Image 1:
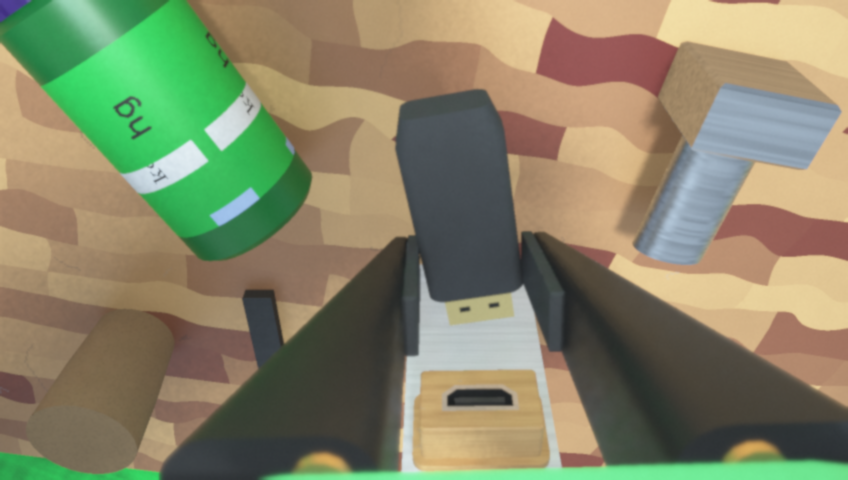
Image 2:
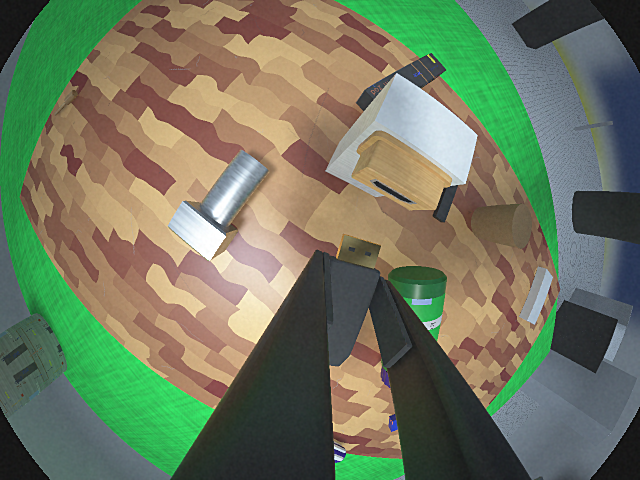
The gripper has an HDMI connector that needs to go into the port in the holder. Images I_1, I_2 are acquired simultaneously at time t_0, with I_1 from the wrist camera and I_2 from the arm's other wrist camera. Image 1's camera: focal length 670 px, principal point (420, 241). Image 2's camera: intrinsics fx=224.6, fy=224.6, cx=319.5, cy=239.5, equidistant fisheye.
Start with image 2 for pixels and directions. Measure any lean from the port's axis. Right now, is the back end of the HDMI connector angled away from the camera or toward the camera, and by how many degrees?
Away from the camera, 3 degrees
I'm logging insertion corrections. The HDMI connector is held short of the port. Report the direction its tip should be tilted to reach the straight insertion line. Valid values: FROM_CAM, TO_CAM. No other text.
FROM_CAM
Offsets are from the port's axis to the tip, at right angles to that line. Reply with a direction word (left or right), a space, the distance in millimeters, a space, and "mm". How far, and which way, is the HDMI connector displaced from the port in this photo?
left 3.2 mm
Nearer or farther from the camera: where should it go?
nearer
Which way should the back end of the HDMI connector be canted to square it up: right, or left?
It should be canted left.
